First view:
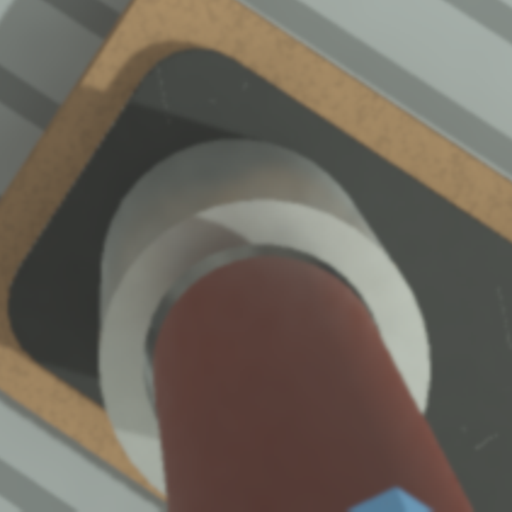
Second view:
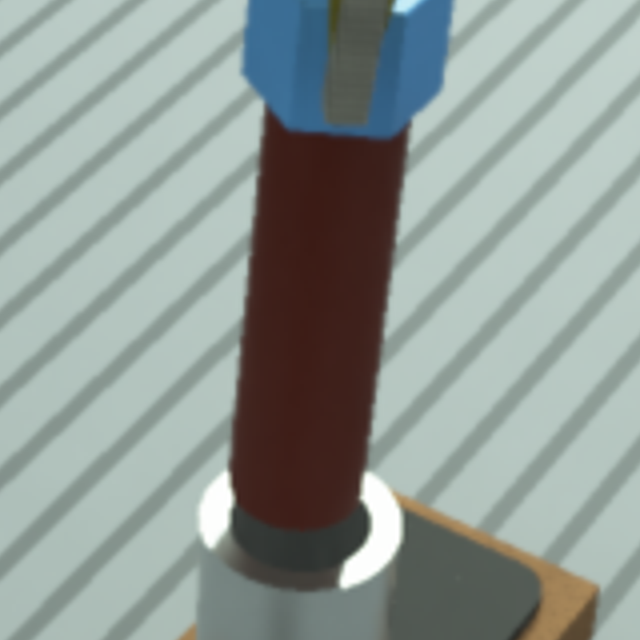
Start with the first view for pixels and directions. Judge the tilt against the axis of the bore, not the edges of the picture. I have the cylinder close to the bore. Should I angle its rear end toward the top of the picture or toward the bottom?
Top
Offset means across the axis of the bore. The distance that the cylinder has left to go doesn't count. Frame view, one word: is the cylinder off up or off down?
up
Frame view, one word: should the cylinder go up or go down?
down
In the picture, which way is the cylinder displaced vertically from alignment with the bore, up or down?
Up
